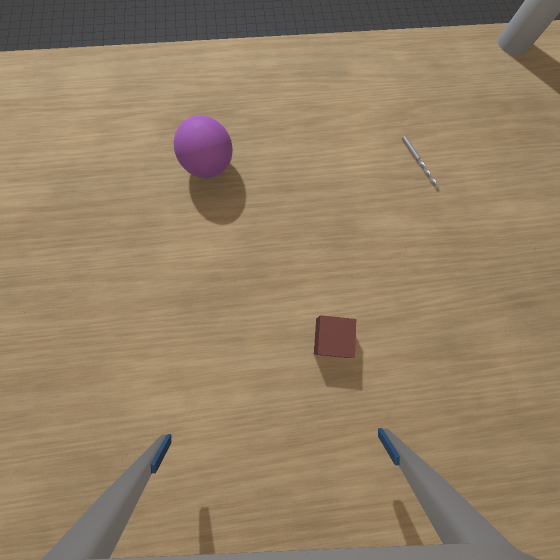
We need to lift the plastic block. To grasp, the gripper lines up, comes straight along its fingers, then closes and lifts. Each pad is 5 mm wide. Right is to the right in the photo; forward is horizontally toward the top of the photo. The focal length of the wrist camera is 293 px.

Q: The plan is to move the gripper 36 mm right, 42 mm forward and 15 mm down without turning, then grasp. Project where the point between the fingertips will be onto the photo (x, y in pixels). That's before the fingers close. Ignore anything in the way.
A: (338, 349)

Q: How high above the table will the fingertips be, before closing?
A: 22 mm

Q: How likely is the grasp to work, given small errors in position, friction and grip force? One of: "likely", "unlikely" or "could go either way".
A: unlikely
